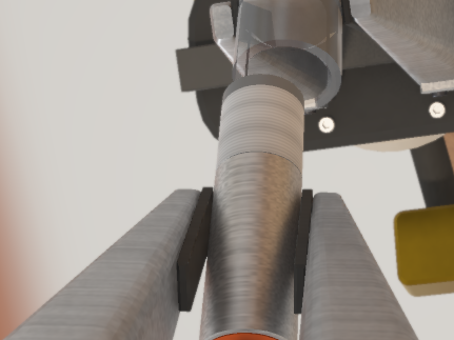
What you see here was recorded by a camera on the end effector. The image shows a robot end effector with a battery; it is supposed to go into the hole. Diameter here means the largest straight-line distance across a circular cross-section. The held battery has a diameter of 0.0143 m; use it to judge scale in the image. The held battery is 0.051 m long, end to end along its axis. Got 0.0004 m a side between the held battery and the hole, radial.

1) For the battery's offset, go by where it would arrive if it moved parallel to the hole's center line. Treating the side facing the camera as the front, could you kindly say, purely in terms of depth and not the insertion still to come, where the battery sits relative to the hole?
In front of it

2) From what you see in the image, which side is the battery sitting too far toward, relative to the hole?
The left

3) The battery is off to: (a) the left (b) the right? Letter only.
a
